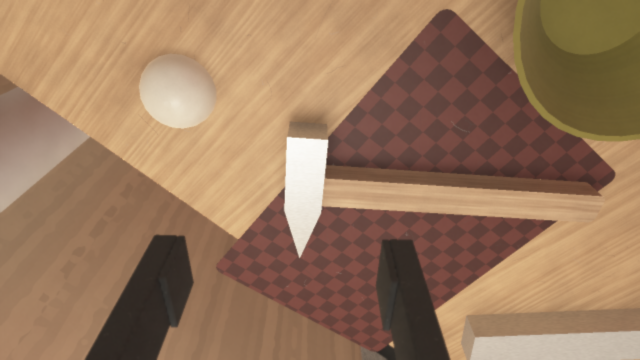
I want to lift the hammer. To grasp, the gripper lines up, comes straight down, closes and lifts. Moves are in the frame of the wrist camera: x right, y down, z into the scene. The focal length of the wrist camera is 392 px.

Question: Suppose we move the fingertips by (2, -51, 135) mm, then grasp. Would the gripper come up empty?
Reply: No
